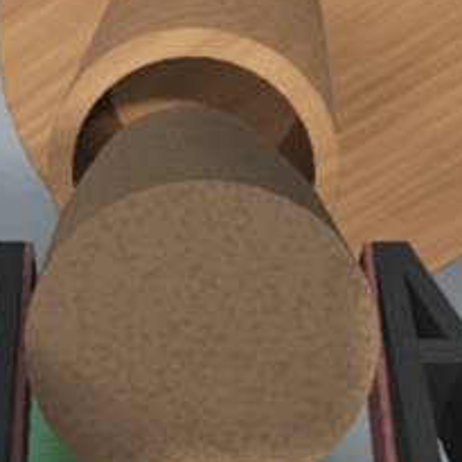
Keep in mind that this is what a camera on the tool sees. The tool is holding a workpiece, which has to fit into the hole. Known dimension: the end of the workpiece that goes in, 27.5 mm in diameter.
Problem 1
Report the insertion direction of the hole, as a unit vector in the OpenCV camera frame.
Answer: [0.09, -0.46, 0.89]
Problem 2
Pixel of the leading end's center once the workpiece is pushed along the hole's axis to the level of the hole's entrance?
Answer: (191, 174)
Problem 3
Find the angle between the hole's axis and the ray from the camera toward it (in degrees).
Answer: 21 deg
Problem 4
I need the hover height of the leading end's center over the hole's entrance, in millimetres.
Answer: 9.9 mm
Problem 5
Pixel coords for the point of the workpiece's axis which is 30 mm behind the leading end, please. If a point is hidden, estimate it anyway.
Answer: (197, 312)
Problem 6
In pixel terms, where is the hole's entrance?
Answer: (192, 175)
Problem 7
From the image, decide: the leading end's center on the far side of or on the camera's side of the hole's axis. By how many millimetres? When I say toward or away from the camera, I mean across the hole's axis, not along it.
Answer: 0.0 mm
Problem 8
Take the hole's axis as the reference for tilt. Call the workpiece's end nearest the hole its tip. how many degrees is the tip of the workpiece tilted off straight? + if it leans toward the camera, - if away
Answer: -5°
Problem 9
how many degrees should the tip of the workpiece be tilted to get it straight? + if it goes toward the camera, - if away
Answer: +5°
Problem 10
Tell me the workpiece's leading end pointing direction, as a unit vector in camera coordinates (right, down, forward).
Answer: [0.00, -0.38, 0.92]
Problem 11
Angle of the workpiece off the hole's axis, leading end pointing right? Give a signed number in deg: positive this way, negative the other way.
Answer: -5
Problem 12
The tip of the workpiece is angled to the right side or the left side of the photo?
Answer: It is angled to the left side.
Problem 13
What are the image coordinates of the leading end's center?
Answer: (186, 207)
